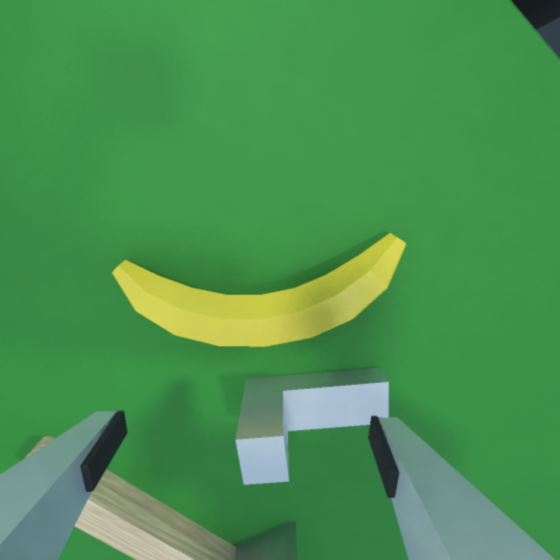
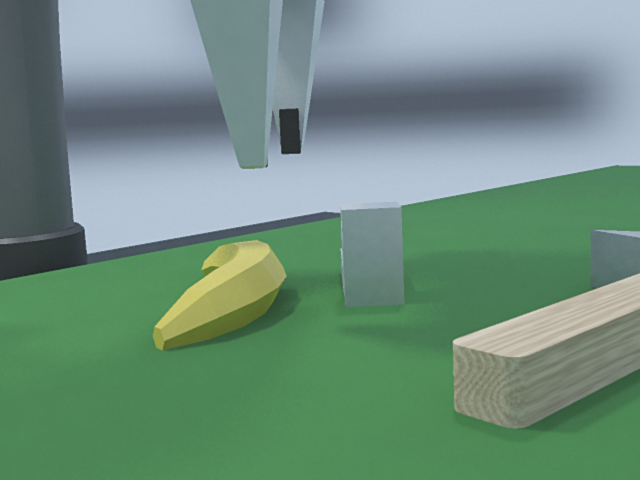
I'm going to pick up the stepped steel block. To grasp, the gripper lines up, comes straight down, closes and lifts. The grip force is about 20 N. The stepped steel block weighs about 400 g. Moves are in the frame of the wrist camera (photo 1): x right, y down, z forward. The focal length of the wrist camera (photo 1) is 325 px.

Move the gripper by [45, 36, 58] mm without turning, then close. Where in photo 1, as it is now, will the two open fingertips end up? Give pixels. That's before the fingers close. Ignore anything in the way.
[260, 440] and [422, 444]

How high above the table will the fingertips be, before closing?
26 mm

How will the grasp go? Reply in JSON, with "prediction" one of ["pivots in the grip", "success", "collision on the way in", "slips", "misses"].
{"prediction": "collision on the way in"}
